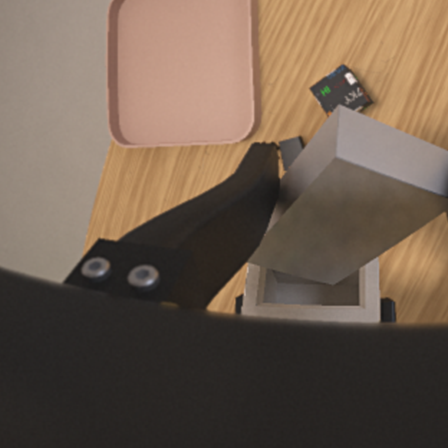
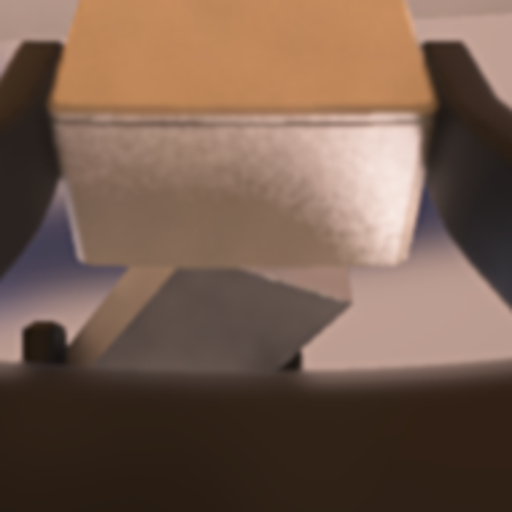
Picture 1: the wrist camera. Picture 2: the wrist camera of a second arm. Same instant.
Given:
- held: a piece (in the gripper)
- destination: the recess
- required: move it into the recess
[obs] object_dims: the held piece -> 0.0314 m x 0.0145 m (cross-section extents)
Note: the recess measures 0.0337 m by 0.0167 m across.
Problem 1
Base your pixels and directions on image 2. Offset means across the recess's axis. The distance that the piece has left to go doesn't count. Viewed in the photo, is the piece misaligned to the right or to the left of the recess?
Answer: Right

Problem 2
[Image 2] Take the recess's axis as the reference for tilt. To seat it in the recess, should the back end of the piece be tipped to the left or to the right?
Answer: right

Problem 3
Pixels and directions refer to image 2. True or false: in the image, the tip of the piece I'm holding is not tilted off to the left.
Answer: True

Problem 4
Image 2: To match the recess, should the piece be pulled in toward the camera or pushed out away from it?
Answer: Pulled in

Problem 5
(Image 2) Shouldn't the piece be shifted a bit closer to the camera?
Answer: Yes
